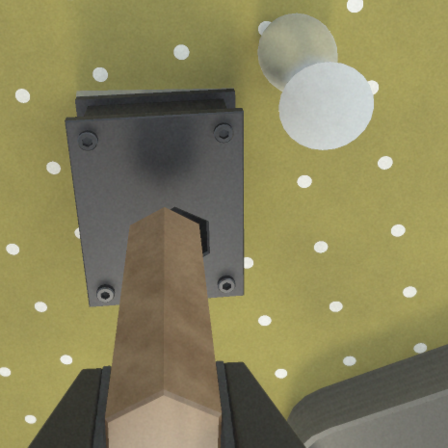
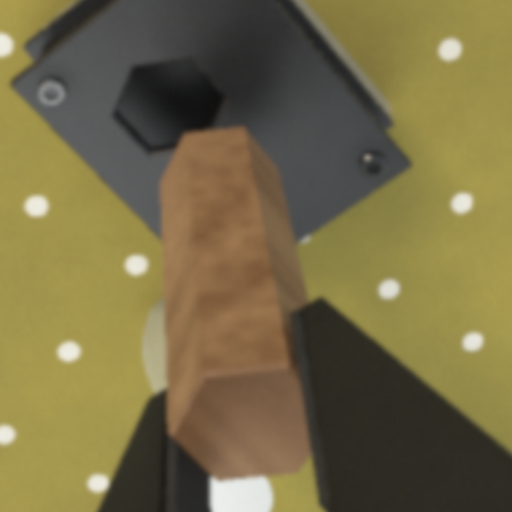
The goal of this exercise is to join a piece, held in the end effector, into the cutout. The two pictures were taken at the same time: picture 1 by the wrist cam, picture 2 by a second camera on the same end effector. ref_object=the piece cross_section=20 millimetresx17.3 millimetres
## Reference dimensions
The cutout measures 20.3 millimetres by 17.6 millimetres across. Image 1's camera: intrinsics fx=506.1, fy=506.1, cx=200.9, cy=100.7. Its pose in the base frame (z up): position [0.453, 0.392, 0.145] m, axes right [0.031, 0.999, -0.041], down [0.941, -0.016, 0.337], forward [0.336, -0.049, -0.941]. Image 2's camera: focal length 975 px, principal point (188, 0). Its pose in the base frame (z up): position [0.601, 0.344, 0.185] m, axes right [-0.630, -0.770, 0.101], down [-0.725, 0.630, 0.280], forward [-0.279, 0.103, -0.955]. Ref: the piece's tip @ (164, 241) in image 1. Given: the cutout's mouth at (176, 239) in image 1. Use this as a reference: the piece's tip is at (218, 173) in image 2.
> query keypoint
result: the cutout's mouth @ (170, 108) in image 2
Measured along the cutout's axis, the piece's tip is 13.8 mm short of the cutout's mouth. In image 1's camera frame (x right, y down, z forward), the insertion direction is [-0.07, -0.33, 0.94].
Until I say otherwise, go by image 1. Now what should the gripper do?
Swing the piece's back end 2.5° away from the camera, pivoting on its tip. Roll it 3.0° counterclockwise, as seen from its back end. Shift the piece 3 mm right and 9 mm away from the camera. Then slide it straight in.
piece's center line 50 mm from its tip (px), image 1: (163, 414)
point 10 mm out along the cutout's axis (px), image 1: (177, 261)
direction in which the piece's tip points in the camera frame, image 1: [-0.07, -0.29, 0.95]
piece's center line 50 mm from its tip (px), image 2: (248, 394)
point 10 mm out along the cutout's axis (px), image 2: (170, 134)
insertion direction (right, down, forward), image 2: [-0.01, -0.35, 0.94]
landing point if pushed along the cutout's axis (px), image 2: (215, 134)
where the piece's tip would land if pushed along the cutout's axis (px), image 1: (164, 212)
